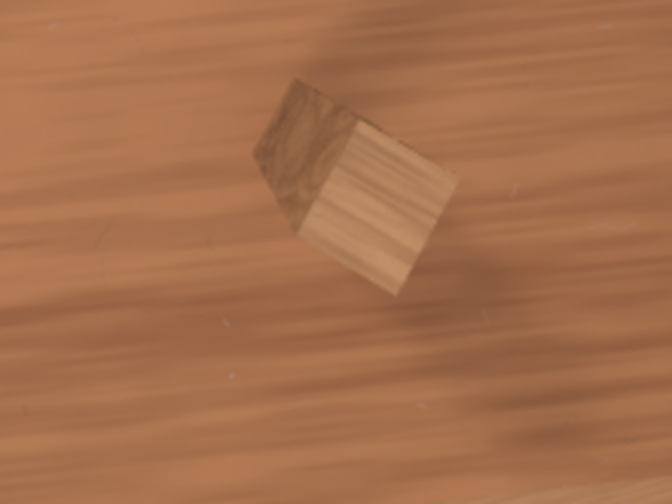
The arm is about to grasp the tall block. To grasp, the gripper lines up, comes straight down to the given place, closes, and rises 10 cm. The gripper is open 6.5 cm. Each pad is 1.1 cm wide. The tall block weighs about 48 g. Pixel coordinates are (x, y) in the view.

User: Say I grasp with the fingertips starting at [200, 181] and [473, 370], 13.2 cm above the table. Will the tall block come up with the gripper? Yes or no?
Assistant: No
